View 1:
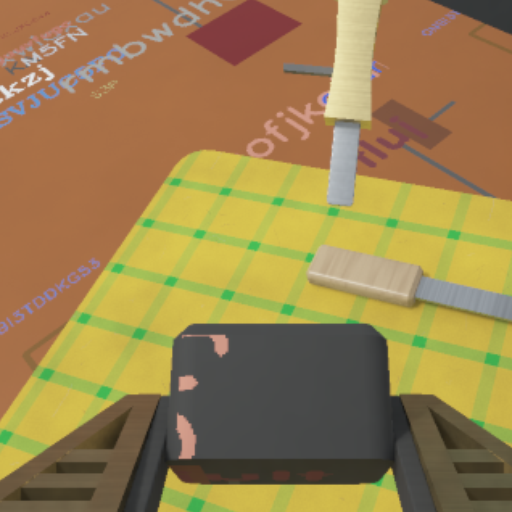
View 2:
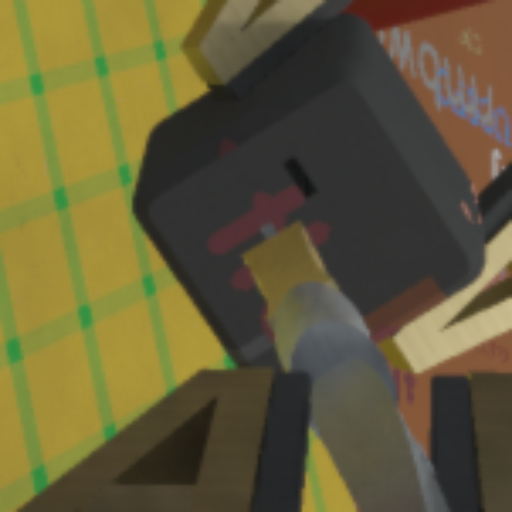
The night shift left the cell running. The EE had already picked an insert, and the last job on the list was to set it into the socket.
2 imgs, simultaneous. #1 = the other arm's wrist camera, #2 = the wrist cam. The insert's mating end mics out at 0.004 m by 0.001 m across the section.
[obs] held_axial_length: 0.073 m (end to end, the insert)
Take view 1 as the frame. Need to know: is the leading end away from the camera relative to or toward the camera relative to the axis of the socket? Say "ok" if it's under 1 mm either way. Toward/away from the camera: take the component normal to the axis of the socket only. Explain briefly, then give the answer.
View 1: leading end at (339, 205), socket at (322, 341)
View 2: leading end at (275, 243), socket at (300, 177)
Let g be the gap along the axis, d the offset away from view 1's camera, and s the offset to the right in view 1
s ≈ 3.0 mm
In view 1 it looks 19.3 mm out along the axis: 0.97 g - 0.23 d = 19.3
In view 2 it looks -1.9 mm across the axis (right is positive): -0.86 d - 0.51 s = -1.9
Solving: g = 20.0 mm, d = 0.4 mm
Answer: ok
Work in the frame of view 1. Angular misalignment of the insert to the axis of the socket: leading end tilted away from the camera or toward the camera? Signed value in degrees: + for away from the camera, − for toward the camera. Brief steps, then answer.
Leading end at (339, 205)
30 mm back along its center line: (358, 19)
If it were straight, that would be at (333, 37)
The difference has a component of 21.7 px toward the camera
At about 3.29 px/mm, that's 21.7 / 3.29 = 6.6 mm
Its tail end leans asin(6.6 / 30) = 13° that way, so its leading end points away from the camera
Answer: 13
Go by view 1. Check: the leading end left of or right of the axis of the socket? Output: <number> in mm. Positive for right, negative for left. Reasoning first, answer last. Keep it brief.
Leading end at (339, 205), socket at (322, 341)
Gap along the axis ≈ 19.9 mm
Pushed straight in, it lands at (344, 341)
Its miss has a component of 22.0 px right
Scale that way ≈ 7.26 px/mm
Offset = 22.0 / 7.26 = 3.0 mm
Answer: 3.0
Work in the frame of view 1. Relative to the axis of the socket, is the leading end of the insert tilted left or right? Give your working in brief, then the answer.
Leading end at (339, 205)
30 mm back along its center line: (358, 19)
If it were straight, that would be at (333, 37)
The difference has a component of 24.7 px right
At about 6.07 px/mm, that's 24.7 / 6.07 = 4.1 mm
Its tail end leans asin(4.1 / 30) = 8° that way, so its leading end points left
Answer: Left
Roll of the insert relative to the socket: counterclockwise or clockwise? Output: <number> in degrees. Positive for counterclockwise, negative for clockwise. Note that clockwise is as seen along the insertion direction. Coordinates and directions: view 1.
-5
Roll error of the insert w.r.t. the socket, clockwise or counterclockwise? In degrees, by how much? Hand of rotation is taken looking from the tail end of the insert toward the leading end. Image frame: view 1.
Clockwise, 5°
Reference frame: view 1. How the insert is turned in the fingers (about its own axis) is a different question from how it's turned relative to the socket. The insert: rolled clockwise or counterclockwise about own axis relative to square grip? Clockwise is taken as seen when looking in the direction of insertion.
Counterclockwise
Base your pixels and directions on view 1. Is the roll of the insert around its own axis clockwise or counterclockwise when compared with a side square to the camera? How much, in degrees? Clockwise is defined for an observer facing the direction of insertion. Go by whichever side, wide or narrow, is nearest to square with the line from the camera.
Can't tell exactly from this view: probably between 26° clockwise and 2° counterclockwise. A closer look or another angle would help.
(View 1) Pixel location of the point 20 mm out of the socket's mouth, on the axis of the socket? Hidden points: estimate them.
(319, 204)
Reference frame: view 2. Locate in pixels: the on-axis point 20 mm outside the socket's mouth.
(296, 270)
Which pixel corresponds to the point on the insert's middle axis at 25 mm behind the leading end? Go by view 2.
(309, 314)
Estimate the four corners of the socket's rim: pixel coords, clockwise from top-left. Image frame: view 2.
(282, 163), (294, 155), (318, 191), (305, 199)
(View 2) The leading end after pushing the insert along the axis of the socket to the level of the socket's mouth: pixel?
(281, 154)
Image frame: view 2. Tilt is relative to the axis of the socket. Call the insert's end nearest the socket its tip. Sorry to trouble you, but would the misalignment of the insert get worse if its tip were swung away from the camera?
Yes
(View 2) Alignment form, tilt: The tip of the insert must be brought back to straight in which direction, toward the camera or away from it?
The tip must be brought back 13° toward the camera.
